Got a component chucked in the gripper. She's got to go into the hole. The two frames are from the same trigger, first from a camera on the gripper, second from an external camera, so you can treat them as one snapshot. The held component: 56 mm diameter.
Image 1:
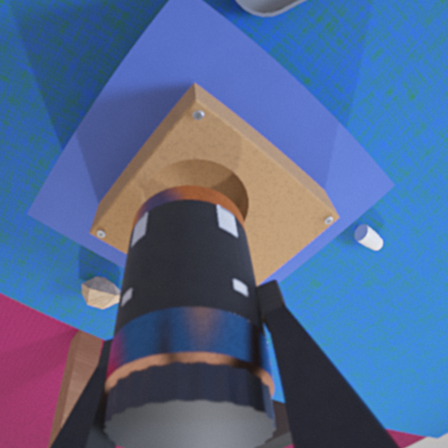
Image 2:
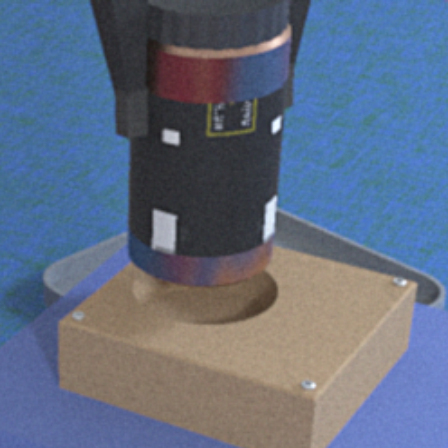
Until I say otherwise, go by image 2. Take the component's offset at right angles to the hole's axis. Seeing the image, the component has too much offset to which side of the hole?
The left

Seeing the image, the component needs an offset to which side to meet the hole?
The right

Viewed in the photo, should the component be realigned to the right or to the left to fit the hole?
Right

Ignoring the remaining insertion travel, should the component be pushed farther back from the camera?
Yes.

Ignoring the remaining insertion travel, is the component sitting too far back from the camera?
No.

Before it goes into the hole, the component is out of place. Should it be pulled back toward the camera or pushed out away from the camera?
Pushed out
